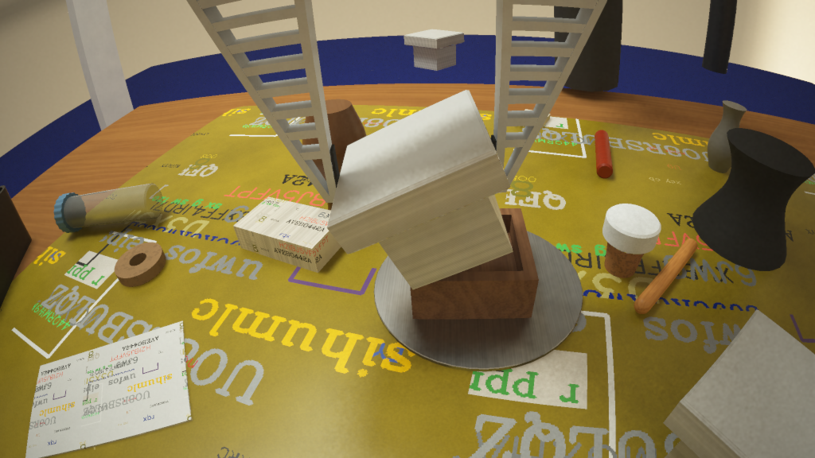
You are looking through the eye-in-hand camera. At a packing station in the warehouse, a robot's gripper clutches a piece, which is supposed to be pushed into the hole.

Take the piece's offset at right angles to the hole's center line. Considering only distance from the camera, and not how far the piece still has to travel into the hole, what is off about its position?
It is too close to the camera

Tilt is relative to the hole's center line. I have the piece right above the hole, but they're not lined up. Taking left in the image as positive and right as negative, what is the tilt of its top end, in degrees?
23°

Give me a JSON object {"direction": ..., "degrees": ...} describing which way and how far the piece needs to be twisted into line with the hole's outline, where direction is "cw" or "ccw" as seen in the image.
{"direction": "cw", "degrees": 5}

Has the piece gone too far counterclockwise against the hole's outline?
Yes

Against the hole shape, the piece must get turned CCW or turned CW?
CW

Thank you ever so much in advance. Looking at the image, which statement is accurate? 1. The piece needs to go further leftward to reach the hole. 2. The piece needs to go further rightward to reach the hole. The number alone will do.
2

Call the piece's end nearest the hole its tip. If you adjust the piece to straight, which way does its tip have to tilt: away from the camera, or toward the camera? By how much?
Toward the camera, 4 degrees

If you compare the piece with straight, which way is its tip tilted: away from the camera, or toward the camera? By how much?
Away from the camera, 4 degrees

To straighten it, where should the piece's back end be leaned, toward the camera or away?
It should be leaned away from the camera.
